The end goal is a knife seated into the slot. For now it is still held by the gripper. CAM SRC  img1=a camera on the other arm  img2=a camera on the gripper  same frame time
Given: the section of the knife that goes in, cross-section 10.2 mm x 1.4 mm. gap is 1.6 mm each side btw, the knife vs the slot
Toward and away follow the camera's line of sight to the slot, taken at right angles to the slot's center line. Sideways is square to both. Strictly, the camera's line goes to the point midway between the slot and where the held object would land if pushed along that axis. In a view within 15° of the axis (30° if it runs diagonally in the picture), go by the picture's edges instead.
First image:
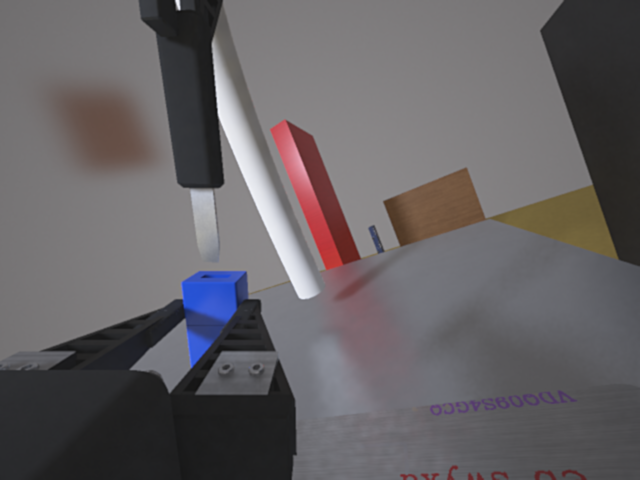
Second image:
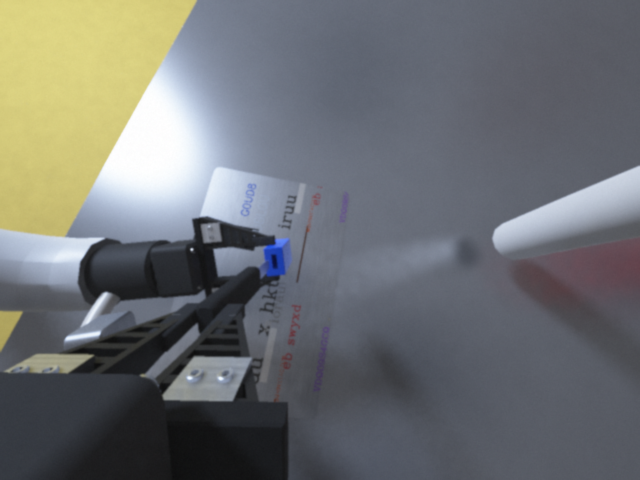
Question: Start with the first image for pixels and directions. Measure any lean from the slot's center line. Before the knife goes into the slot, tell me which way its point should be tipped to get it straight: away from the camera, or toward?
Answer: Toward
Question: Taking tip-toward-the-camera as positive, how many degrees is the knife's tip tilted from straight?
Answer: -5 degrees
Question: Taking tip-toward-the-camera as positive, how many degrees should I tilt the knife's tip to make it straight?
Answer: 5 degrees
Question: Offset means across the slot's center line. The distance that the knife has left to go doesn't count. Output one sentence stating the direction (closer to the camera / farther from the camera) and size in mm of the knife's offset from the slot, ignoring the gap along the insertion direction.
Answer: The knife is 3.2 mm closer to the camera.
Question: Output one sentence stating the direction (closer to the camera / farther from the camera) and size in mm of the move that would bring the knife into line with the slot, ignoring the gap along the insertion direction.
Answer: Move it 3.2 mm farther from the camera.
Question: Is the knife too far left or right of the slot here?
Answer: left
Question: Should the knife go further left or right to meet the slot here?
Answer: right
